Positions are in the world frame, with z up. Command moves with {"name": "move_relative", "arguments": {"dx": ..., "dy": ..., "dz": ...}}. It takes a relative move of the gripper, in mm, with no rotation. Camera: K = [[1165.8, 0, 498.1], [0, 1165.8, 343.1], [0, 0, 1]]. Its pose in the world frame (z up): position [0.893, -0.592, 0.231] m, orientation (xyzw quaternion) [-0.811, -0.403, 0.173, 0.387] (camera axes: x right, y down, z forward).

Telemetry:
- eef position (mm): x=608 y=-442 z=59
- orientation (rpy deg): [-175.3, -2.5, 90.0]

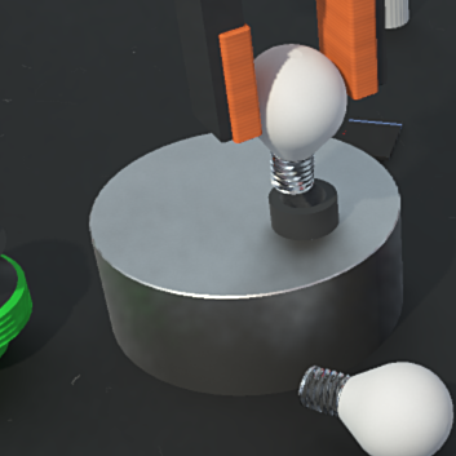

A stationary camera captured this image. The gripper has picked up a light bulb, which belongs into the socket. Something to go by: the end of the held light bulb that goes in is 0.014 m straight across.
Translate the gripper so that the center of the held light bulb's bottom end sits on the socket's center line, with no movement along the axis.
{"name": "move_relative", "arguments": {"dx": -6, "dy": 6, "dz": 0}}
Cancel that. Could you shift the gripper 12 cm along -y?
{"name": "move_relative", "arguments": {"dx": 0, "dy": -120, "dz": 0}}
